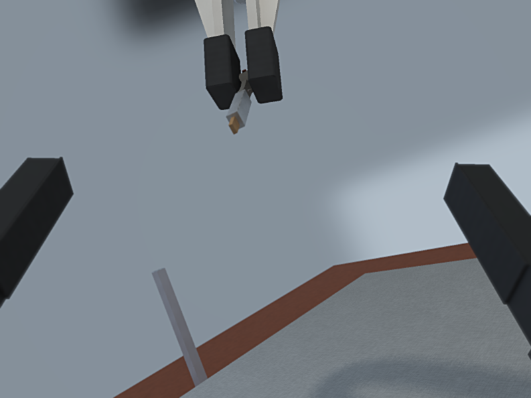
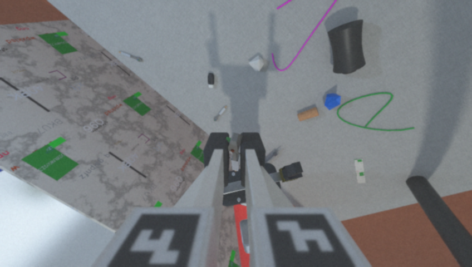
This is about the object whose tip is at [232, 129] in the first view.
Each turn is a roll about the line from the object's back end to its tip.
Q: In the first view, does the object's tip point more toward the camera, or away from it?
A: Toward
